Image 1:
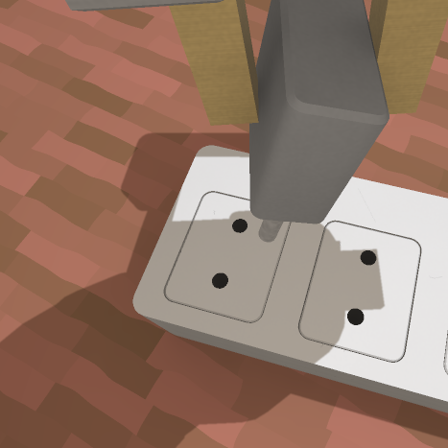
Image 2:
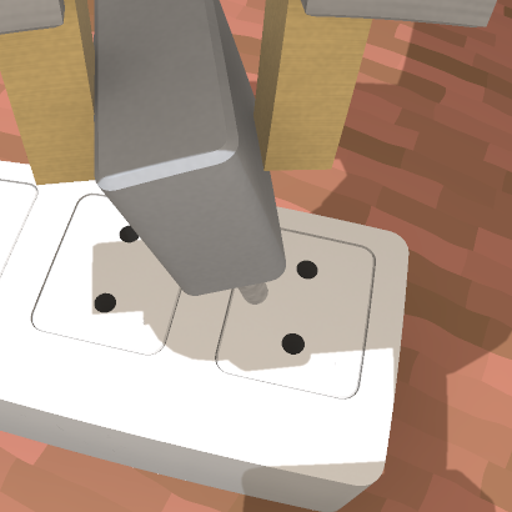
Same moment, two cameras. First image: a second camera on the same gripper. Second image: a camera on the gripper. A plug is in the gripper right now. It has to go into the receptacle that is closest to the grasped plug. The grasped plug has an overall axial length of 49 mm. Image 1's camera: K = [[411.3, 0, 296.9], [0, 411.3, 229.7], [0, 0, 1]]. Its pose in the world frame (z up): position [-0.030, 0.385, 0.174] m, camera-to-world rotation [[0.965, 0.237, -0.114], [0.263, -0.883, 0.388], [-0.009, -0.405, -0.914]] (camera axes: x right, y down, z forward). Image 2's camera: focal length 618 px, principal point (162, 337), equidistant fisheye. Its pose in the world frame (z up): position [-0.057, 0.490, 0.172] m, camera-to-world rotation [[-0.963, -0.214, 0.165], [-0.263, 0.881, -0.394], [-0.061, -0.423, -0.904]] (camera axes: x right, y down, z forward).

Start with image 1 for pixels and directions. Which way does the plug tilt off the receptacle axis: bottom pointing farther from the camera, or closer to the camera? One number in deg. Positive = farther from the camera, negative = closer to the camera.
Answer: 0
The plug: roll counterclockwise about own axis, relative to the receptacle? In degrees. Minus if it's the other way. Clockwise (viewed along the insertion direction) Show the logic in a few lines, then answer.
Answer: Across its bottom, its midline runs from (257, 201) to (274, 202)
Matched to the receptacle, that would run from (258, 199) to (273, 204)
So it's rolled about 18° counterclockwise
=> 18
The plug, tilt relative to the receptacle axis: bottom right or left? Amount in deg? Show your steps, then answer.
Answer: Bottom at (265, 201)
30 mm back along its center line: (297, 118)
If it were straight, that would be at (253, 126)
The difference has a component of 45.8 px right
At about 5.25 px/mm, that's 45.8 / 5.25 = 8.7 mm
Its top leans asin(8.7 / 30) = 17° that way, so its bottom points left
=> 17° left
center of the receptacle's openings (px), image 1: (230, 252)
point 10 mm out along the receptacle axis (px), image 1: (224, 240)
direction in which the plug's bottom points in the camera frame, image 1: [-0.27, 0.47, 0.84]
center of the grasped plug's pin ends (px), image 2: (249, 244)
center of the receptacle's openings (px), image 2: (300, 305)
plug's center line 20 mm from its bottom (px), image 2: (220, 185)
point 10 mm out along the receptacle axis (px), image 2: (307, 282)
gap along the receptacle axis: 28.6 mm
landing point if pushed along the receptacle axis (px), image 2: (241, 317)
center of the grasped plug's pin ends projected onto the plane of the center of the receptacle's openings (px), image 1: (273, 244)
